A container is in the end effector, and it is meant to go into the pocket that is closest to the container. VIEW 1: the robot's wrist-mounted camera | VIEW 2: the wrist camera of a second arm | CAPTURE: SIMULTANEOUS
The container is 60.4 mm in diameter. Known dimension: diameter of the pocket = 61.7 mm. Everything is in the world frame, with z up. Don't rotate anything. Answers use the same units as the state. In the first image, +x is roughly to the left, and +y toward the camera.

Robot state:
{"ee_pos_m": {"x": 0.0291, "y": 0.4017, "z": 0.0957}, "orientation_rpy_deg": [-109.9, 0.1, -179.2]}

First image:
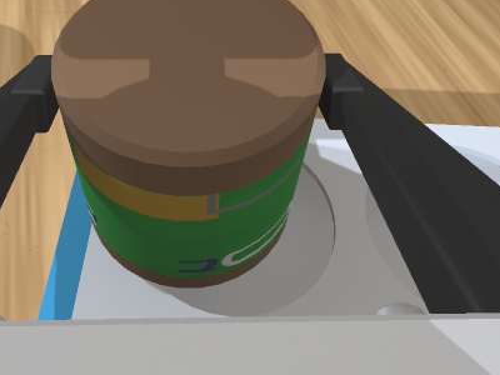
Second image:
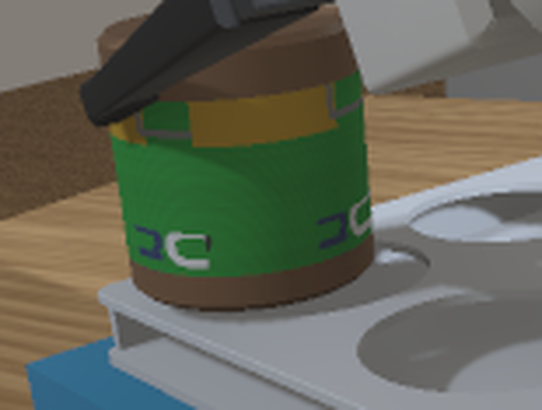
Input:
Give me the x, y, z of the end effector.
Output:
{"x": 0.0291, "y": 0.4017, "z": 0.0957}

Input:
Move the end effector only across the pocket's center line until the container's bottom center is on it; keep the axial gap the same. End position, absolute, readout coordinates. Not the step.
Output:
{"x": 0.0159, "y": 0.4066, "z": 0.0957}

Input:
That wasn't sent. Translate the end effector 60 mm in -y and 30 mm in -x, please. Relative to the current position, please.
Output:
{"x": -0.0300, "y": -0.0600, "z": 0.0000}
